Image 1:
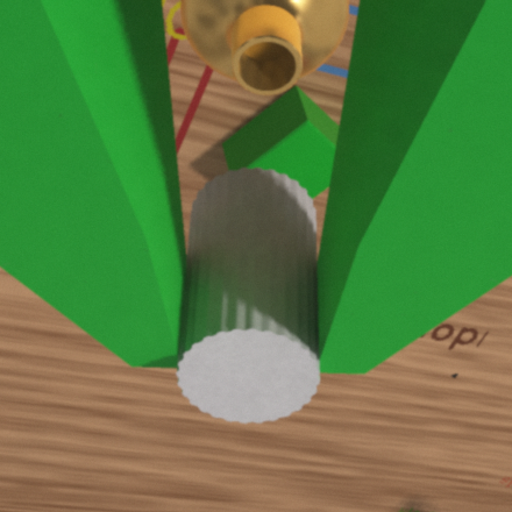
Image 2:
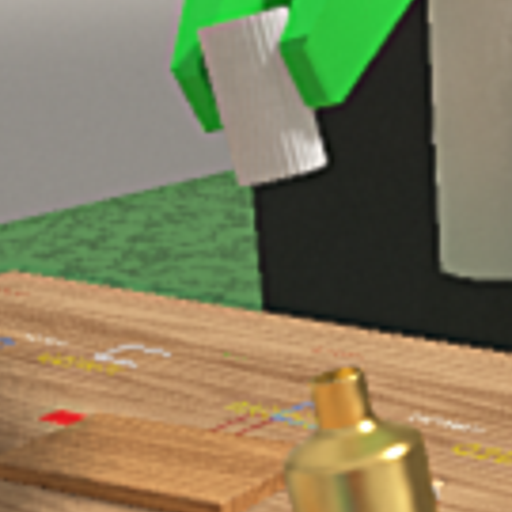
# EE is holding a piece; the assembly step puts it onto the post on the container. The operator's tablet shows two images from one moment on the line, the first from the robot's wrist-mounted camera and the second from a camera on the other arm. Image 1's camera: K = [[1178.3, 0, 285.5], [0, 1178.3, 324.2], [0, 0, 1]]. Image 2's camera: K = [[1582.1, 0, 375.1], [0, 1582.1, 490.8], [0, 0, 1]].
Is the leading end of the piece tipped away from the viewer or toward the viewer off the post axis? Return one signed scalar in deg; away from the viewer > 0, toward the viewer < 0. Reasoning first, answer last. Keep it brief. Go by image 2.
If it were straight, the piece would be seen about 85° from end-on
It's seen about 85° from end-on
Its back end leans 85 - 85 = 0°
=> 0

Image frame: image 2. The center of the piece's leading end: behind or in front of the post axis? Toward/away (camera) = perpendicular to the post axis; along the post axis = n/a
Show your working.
Image 2: leading end at (282, 174), post at (335, 375)
Image 1: leading end at (253, 216), post at (267, 66)
Let g be the gap along the axis, d the offset away from image 2's camera, and s the offset to the right in image 2
s ≈ -1.5 mm
In image 2 it looks 40.6 mm out along the axis: 0.98 g + 0.22 d = 40.6
In image 1 it looks 20.5 mm out along the axis: 0.56 g - 0.77 d - 0.3 s = 20.5
Solving: g = 40.6 mm, d = 3.5 mm
=> Behind

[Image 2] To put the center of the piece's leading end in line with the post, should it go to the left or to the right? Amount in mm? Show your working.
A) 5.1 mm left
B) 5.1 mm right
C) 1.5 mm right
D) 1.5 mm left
Leading end at (282, 174), post at (335, 375)
Gap along the axis ≈ 40.8 mm
Pushed straight on, it lands at (327, 373)
Its miss has a component of 7.6 px to the left
Scale that way ≈ 4.94 px/mm
Offset = 7.6 / 4.94 = 1.5 mm
=> C

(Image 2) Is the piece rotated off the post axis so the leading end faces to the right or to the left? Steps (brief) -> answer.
Leading end at (282, 174)
30 mm back along its center line: (241, 18)
If it were straight, that would be at (246, 17)
The difference has a component of 5.2 px to the left
At about 5.26 px/mm, that's 5.2 / 5.26 = 1.0 mm
Its back end leans asin(1.0 / 30) = 2° that way, so its leading end points to the right
=> Right

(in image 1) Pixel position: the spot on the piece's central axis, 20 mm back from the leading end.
(250, 319)

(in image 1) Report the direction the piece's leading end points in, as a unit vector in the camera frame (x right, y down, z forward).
[0.00, -0.72, 0.69]

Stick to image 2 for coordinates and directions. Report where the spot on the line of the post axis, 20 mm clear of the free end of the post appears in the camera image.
(313, 278)

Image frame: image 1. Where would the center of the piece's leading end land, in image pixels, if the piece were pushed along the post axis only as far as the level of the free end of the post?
(250, 53)

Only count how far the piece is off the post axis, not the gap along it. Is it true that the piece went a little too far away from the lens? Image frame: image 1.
No

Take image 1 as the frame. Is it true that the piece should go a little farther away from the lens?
Yes
